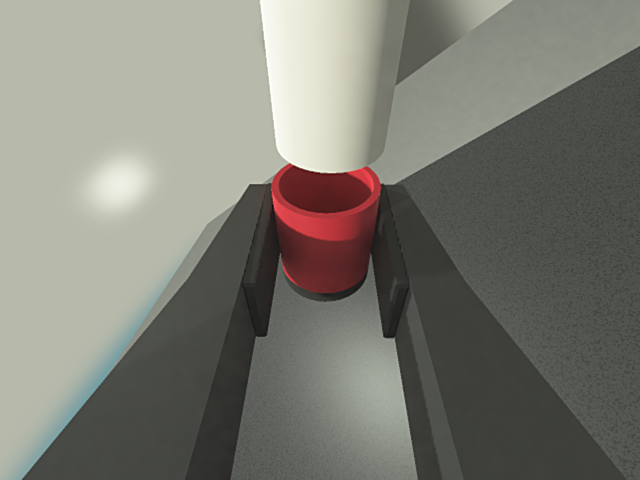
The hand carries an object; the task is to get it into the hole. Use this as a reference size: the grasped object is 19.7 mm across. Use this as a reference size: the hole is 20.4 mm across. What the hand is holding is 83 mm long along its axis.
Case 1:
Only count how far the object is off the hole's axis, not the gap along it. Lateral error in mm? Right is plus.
0.8 mm

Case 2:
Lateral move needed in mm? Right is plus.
-0.8 mm

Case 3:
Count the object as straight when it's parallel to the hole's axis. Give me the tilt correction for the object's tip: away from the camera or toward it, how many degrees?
Toward the camera, 3°

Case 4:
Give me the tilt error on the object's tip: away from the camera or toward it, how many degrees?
Away from the camera, 3°

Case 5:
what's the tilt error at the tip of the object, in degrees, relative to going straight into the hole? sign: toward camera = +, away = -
-3°

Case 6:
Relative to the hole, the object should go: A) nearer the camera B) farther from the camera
B

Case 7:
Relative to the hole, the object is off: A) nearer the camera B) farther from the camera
A

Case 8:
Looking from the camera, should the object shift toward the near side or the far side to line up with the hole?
Far side
